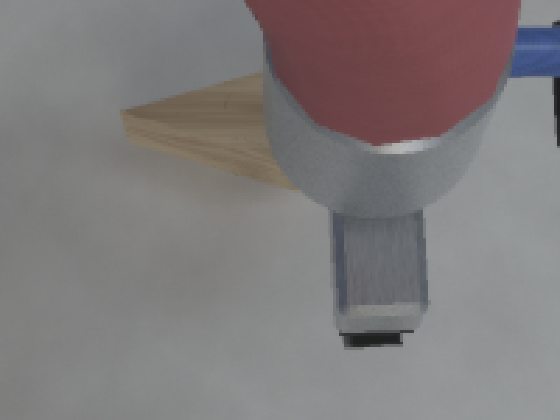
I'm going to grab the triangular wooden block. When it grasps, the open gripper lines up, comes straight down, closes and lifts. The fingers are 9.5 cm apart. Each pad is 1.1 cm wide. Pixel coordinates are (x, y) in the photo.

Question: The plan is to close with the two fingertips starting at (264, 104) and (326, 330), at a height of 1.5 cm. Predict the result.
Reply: A finger hits the triangular wooden block on the way in.
